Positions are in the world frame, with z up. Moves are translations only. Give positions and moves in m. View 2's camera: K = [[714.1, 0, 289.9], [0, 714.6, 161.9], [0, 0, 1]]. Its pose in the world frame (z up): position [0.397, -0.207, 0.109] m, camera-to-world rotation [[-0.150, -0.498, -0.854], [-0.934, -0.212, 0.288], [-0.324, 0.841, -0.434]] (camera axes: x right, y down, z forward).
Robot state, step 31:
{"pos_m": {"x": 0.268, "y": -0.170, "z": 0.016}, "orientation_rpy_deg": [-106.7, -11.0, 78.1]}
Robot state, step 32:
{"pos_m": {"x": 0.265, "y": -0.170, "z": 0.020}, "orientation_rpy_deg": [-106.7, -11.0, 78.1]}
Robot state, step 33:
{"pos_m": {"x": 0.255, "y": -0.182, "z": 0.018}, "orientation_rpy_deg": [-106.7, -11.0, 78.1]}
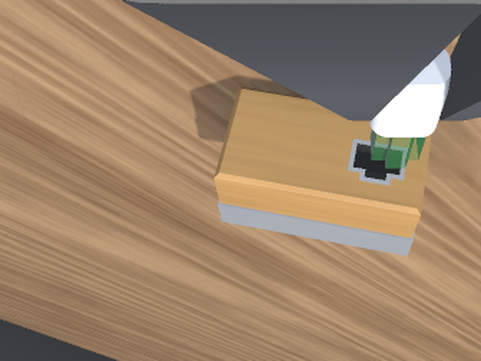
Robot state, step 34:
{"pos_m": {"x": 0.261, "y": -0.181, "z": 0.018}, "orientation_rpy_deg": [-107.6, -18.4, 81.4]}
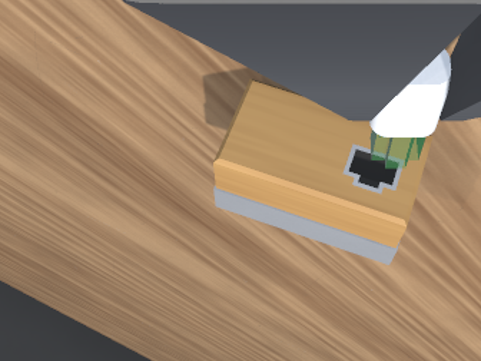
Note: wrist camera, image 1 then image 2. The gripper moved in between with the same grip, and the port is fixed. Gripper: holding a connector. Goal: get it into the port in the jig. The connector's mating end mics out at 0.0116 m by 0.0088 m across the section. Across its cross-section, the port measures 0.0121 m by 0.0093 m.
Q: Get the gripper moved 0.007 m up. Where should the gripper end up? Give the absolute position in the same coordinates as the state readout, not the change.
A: {"x": 0.261, "y": -0.181, "z": 0.025}
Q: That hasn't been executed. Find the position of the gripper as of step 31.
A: {"x": 0.268, "y": -0.170, "z": 0.016}
